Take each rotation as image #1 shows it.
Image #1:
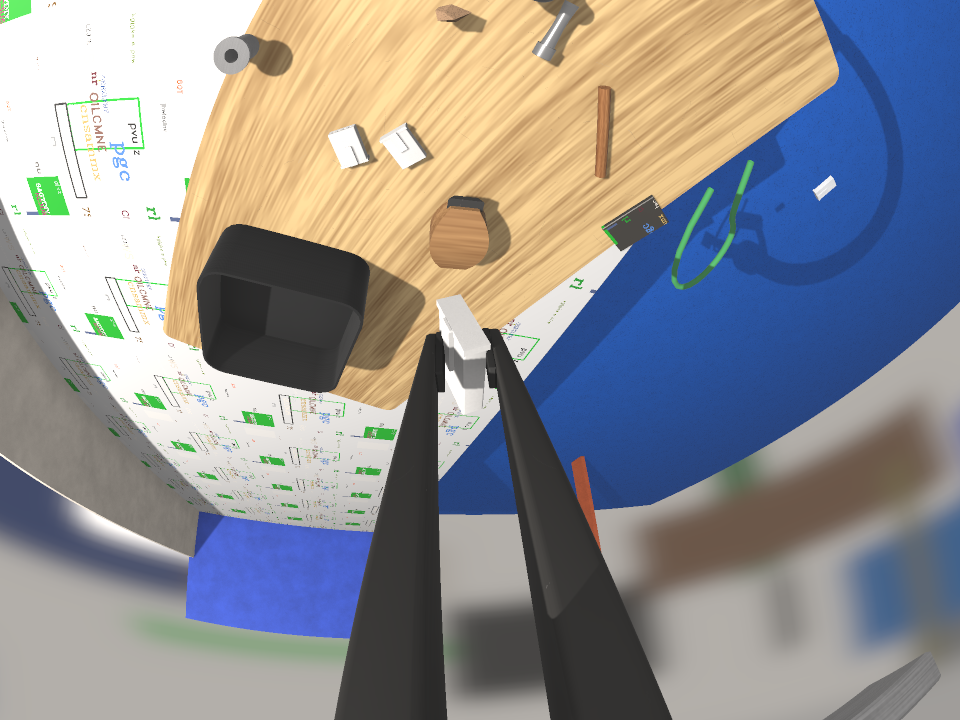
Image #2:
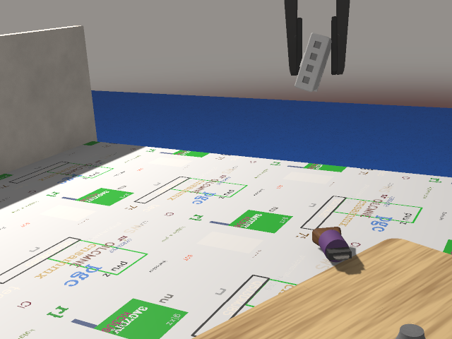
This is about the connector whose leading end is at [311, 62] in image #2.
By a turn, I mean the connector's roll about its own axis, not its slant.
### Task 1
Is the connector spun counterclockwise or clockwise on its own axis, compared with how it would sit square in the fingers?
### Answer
Counterclockwise
